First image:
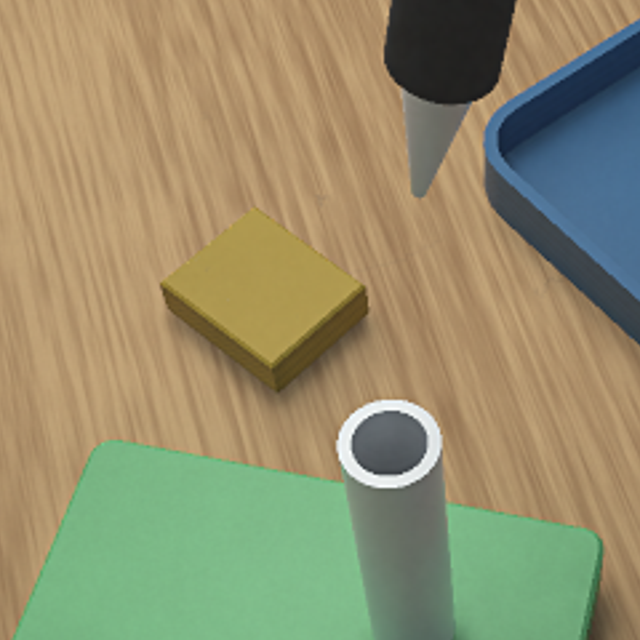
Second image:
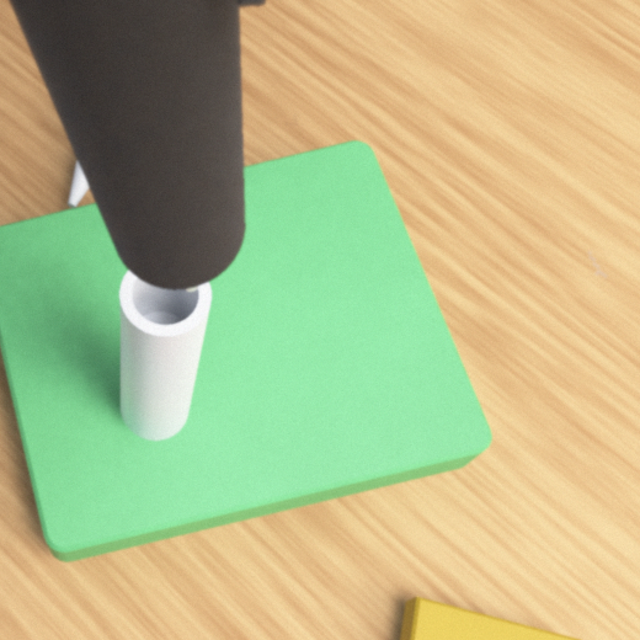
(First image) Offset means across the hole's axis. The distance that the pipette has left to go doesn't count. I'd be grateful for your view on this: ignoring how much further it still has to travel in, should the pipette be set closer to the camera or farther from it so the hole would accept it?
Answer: closer
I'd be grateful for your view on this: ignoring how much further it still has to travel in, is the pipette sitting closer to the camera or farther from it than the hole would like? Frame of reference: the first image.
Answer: farther
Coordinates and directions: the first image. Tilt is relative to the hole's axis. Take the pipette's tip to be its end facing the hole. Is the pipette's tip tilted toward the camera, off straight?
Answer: Yes.
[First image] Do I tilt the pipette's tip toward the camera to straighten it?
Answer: No.
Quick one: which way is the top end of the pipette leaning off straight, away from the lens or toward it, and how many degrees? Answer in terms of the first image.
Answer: Away from the lens, 2.9°
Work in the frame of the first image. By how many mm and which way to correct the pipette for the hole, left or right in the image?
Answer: 6.5 mm left
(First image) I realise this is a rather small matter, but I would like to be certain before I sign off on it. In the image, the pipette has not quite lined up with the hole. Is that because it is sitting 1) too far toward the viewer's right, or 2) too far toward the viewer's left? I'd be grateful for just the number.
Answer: 1
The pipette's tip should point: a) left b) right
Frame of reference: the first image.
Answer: b
